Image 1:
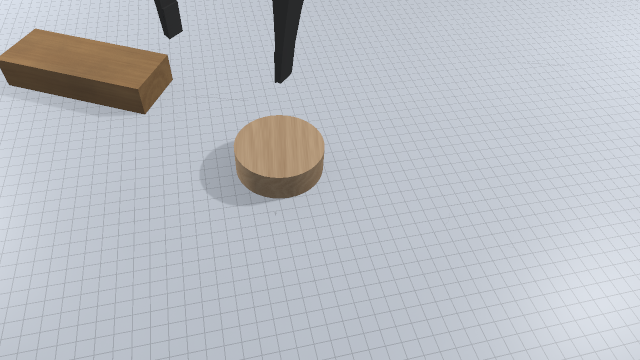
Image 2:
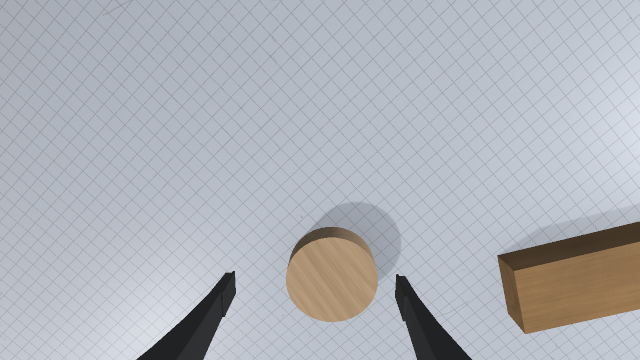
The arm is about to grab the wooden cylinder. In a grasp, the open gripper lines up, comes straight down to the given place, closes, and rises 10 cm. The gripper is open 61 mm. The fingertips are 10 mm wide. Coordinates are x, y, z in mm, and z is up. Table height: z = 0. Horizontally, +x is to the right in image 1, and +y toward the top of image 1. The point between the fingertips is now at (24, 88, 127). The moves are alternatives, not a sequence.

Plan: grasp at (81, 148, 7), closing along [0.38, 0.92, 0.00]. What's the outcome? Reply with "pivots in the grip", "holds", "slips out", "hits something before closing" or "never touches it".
hits something before closing

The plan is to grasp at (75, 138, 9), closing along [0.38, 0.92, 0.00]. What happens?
A finger hits the wooden cylinder on the way in.
